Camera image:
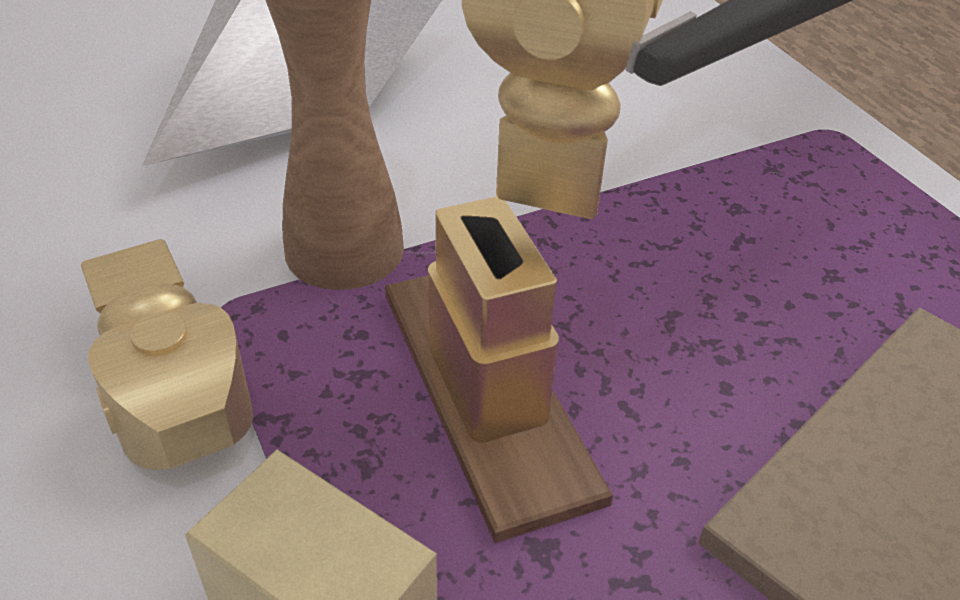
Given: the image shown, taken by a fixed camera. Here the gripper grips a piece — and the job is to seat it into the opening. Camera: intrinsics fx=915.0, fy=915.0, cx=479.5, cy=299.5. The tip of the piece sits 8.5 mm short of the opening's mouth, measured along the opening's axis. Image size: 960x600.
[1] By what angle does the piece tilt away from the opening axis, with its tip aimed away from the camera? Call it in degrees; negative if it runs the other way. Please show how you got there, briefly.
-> If it were straight, the piece would be seen about 53° from end-on
It's seen about 53° from end-on
Its top leans 53 - 53 = 0°
Answer: 0

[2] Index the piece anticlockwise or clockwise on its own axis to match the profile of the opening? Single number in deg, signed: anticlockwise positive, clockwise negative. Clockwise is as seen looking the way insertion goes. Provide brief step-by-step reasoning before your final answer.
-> Across its tip, its midline runs from [503, 189] to [596, 209]
Matched to the opening, that would run from [530, 172] to [569, 228]
So it's rolled about 51° anticlockwise
Answer: -51

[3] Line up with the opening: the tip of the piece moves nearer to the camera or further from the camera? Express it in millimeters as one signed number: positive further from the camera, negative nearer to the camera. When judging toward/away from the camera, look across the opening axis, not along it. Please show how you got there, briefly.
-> Tip at [549, 199], opening at [493, 243]
Gap along the axis ≈ 8.5 mm
Pushed straight in, it lands at [546, 228]
Its miss has a component of 18.2 px further from the camera
Scale that way ≈ 2.72 px/mm
Offset = 18.2 / 2.72 = 6.7 mm
Answer: -6.7
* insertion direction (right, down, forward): [-0.03, 0.72, 0.69]
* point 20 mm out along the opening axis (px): [497, 172]
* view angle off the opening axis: 50 deg
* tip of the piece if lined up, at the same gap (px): [495, 214]
